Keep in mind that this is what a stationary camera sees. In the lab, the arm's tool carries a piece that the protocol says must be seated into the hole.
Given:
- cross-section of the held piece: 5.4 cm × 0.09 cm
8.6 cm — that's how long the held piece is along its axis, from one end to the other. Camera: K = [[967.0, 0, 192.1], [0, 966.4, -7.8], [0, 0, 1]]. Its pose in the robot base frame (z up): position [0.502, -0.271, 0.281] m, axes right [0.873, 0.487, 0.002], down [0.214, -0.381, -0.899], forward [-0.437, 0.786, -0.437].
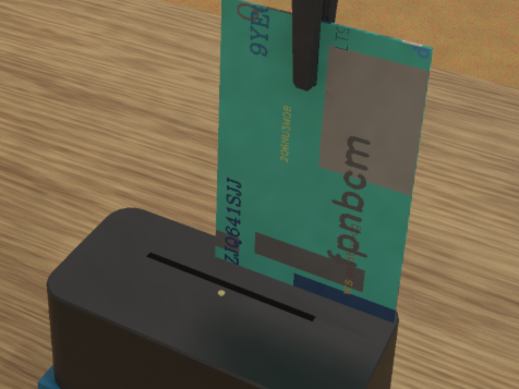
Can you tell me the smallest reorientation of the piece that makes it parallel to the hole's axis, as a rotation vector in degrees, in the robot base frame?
[-1, -1, 0]

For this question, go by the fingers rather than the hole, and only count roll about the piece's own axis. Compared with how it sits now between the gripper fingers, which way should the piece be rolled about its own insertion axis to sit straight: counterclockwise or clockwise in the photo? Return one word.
clockwise

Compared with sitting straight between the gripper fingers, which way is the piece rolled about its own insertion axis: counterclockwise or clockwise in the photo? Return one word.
counterclockwise

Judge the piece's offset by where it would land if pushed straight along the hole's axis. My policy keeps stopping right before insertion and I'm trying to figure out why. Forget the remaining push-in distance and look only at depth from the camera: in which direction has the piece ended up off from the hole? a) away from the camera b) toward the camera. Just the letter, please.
b

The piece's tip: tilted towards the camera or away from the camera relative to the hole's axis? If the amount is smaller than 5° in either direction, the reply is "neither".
neither

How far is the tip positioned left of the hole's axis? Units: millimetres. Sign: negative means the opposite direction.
-21.2

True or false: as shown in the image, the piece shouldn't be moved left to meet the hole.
False

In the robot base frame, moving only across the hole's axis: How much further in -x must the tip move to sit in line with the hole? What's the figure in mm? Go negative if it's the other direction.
23.4

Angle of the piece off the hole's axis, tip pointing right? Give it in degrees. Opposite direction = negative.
-0.5

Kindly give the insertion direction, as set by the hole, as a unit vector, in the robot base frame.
[0.00, 0.00, -1.00]

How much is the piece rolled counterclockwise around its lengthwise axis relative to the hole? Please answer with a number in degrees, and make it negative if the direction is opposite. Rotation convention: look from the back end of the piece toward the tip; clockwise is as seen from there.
1.1

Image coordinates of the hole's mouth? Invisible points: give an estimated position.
(227, 285)

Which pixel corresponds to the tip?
(301, 288)

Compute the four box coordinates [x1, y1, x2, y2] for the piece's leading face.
[219, 256, 389, 321]

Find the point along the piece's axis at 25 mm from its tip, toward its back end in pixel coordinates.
(306, 218)

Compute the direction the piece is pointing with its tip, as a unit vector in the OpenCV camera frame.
[-0.01, 0.89, 0.46]

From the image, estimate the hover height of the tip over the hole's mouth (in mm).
10.1

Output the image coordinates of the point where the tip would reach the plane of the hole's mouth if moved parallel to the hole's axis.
(299, 314)
